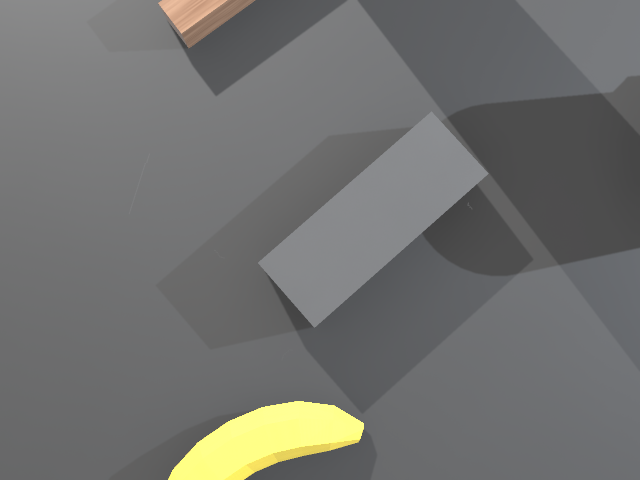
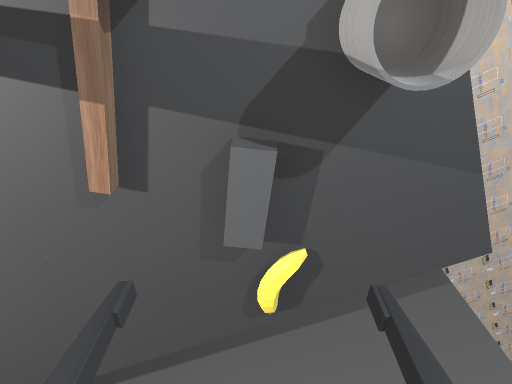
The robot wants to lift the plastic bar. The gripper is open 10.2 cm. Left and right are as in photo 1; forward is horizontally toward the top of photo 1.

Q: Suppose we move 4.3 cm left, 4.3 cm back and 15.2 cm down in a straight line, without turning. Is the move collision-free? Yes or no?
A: Yes
